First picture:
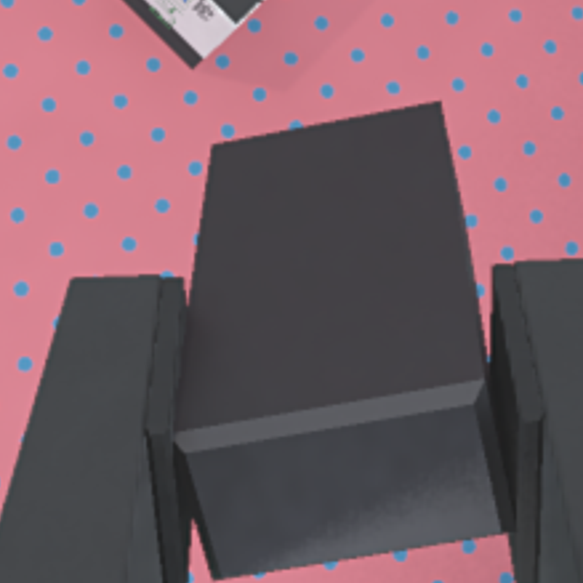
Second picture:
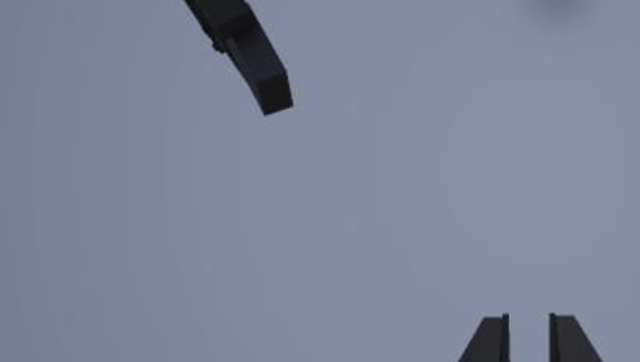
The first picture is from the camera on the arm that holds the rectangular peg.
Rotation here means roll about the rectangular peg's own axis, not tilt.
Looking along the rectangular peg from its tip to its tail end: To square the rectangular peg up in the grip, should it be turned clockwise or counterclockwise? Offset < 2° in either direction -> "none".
counterclockwise

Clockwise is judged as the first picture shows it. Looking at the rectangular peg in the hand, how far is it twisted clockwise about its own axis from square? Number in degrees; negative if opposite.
-10

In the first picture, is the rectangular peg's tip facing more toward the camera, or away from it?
away
